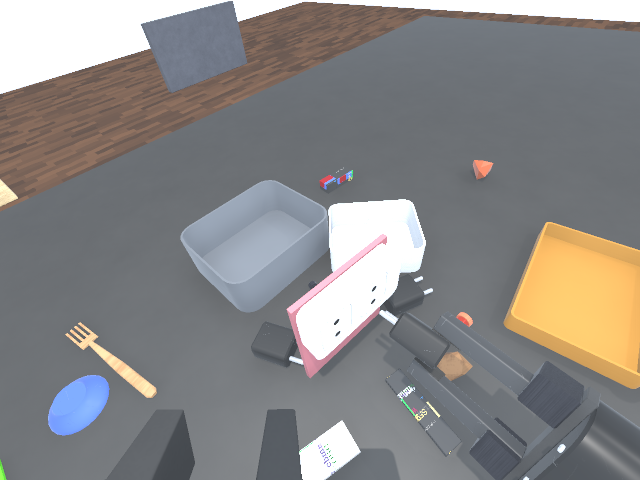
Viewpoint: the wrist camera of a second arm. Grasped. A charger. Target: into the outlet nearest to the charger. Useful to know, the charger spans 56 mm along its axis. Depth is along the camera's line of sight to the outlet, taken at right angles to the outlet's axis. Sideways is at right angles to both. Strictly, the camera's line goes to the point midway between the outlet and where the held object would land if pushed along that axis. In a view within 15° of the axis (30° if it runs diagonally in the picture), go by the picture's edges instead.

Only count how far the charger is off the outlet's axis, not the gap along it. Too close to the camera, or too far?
Too far.
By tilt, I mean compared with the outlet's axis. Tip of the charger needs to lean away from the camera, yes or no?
Yes
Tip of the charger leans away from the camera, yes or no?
No
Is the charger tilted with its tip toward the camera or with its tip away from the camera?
It's tilted 6° with its tip toward the camera.
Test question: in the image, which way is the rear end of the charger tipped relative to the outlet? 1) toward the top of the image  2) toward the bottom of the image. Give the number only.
1
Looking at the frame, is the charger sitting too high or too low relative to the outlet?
Too low
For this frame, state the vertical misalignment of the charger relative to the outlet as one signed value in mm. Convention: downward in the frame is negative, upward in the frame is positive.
-6 mm
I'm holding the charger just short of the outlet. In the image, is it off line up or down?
down
